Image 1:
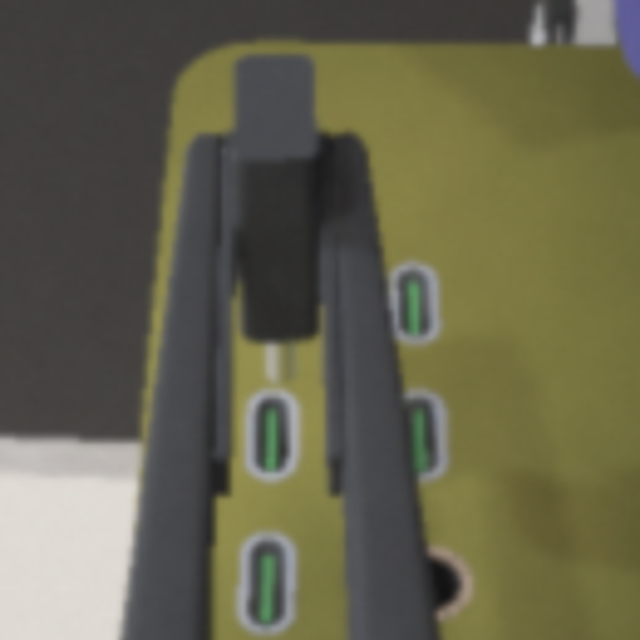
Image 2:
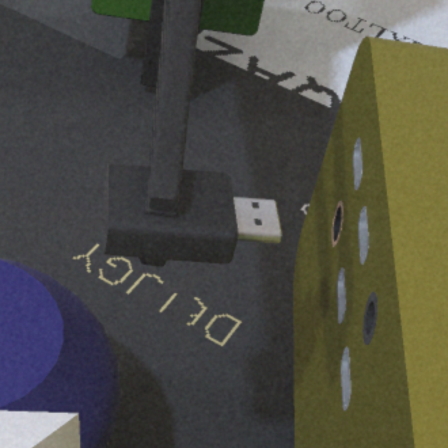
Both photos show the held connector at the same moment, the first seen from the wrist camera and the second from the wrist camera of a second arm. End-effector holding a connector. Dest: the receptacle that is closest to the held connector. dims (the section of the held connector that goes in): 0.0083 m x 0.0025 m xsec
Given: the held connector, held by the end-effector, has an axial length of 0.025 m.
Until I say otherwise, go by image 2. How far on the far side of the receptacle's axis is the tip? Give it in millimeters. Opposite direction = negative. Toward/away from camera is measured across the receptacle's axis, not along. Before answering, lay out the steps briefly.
Image 2: tip at (277, 221), receptacle at (363, 234)
Image 1: tip at (281, 352), receptacle at (271, 434)
Let g be the gap along the axis, d the offset away from image 2's camera, and s the offset downward in image 2
s ≈ 0.0 mm
In image 2 it looks 12.5 mm out along the axis: 0.98 g + 0.21 d = 12.5
In image 1 it looks 6.9 mm out along the axis: 0.62 g - 0.59 d + 0.51 s = 6.9
Solving: g = 12.5 mm, d = 1.4 mm
Answer: +1.4
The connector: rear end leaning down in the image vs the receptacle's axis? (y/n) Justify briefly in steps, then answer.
Tip at (277, 221)
20 mm back along its center line: (142, 211)
If it were straight, that would be at (142, 201)
The difference has a component of 9.7 px down in the image
At about 6.83 px/mm, that's 9.7 / 6.83 = 1.4 mm
Its rear end leans asin(1.4 / 20) = 4° that way, so its tip points up in the image
Answer: yes
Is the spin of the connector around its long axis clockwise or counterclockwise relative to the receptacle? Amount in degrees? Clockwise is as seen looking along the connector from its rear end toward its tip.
counterclockwise, 2°
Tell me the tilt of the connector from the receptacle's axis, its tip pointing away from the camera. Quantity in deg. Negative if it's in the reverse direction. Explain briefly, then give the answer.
If it were straight, the connector would be seen about 82° from end-on
It's seen about 76° from end-on
Its rear end leans 82 - 76 = 6° closer to the camera, so its tip points farther from the camera
Answer: +6
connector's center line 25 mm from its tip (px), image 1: (274, 107)
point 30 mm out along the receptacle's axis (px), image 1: (268, 195)
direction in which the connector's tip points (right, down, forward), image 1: [0.03, 0.90, 0.44]
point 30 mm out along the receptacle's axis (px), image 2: (159, 203)
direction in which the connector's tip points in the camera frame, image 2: [0.99, 0.08, 0.09]
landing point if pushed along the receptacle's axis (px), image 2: (361, 234)
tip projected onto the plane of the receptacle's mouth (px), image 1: (282, 444)
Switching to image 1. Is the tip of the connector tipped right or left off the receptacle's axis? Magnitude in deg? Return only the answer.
right, 1°
